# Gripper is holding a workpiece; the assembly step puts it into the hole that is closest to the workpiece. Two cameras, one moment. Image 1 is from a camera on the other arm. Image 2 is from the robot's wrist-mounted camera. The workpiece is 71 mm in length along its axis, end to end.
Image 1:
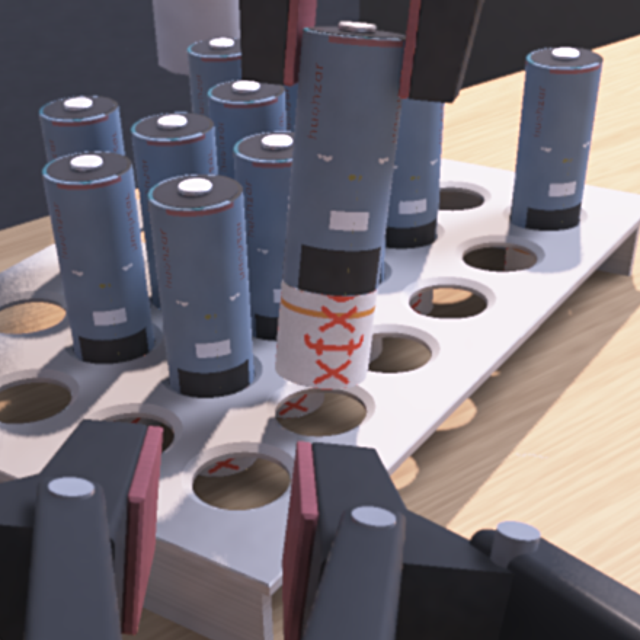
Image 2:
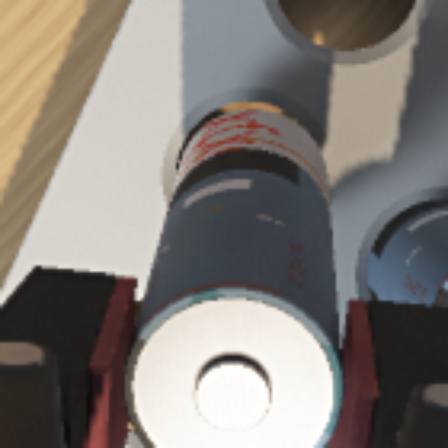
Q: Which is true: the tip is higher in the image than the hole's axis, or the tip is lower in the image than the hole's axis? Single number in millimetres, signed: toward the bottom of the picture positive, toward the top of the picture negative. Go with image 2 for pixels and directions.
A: 0.0
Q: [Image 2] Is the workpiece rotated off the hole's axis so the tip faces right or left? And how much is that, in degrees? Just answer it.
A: Right, 5°
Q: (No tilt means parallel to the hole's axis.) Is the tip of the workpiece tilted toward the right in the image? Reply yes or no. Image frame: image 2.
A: yes
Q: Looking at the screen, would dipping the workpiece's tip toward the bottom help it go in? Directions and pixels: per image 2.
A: Yes
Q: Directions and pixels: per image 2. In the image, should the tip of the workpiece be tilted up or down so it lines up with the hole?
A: down
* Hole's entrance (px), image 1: (320, 406)
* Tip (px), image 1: (320, 373)
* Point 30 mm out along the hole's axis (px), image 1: (318, 286)
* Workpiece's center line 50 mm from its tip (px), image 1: (345, 140)
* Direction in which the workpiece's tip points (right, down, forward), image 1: [-0.07, 0.86, 0.50]
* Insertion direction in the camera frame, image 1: [0.05, 0.77, 0.64]
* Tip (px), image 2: (253, 183)
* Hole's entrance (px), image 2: (249, 177)
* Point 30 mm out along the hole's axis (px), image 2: (265, 200)
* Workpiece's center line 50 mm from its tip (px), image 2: (240, 314)
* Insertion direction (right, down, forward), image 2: [-0.09, -0.28, 0.96]
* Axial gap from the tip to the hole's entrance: 8.8 mm
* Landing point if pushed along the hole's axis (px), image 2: (249, 177)
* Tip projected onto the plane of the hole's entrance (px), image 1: (321, 406)
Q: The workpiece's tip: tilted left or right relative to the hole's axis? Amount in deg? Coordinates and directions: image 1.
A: Left, 7°
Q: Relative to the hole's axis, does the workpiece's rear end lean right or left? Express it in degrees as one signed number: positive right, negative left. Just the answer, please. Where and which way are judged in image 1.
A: 7
